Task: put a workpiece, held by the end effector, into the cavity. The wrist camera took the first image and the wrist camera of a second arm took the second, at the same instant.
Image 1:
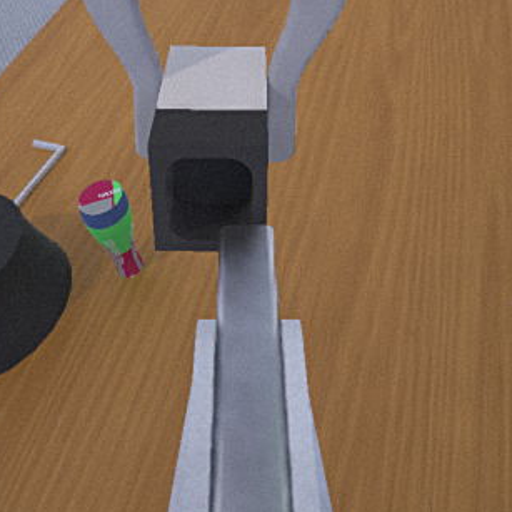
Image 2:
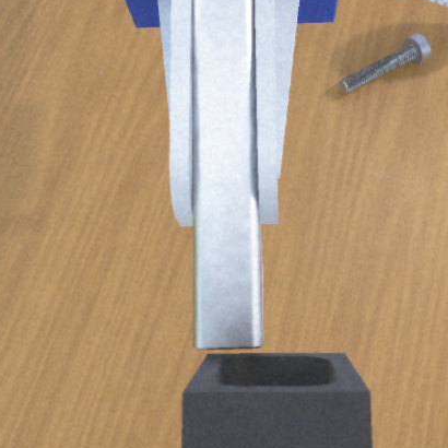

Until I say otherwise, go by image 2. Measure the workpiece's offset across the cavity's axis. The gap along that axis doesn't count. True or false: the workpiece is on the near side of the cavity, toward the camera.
False

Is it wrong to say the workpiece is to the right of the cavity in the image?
Yes

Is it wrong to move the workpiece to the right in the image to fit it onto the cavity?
No
